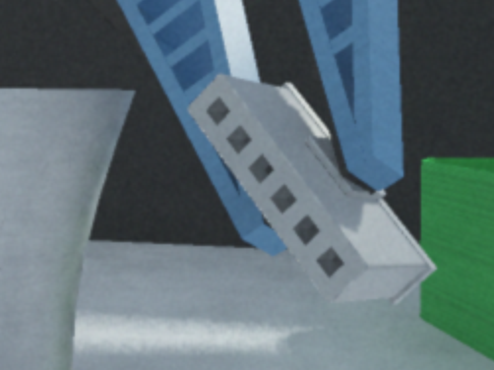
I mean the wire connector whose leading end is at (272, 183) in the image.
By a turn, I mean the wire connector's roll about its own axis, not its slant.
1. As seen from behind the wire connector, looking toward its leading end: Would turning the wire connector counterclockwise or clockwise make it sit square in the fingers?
Counterclockwise

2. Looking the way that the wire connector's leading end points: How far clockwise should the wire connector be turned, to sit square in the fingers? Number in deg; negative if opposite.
-12

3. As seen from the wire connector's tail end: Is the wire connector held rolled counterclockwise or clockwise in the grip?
Clockwise

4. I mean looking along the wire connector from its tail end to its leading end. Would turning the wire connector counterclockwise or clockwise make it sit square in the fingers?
Counterclockwise
